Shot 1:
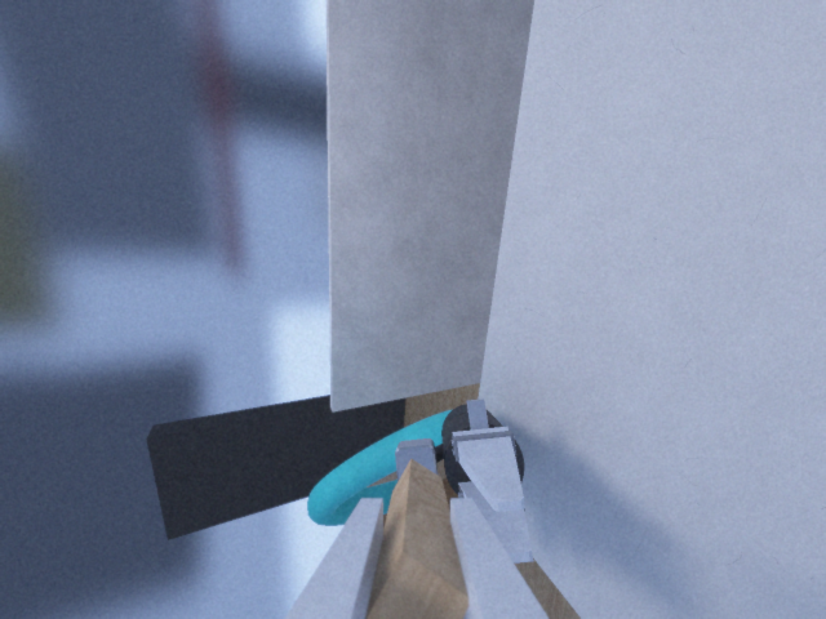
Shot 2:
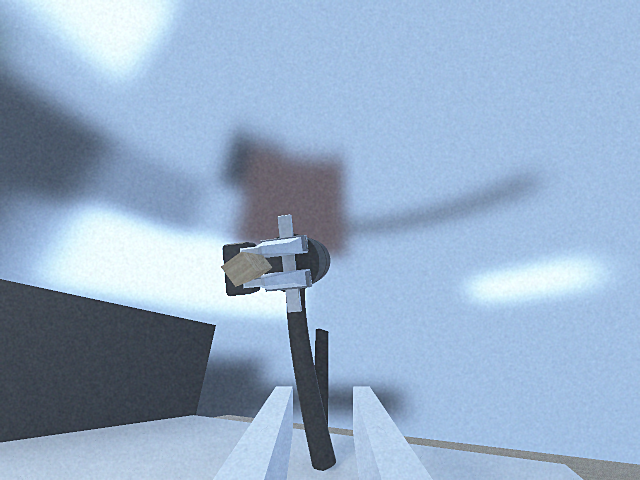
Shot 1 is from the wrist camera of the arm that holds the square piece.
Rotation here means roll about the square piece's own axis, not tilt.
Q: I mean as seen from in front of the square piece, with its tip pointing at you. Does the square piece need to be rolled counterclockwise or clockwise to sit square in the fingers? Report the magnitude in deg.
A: 30.8° clockwise
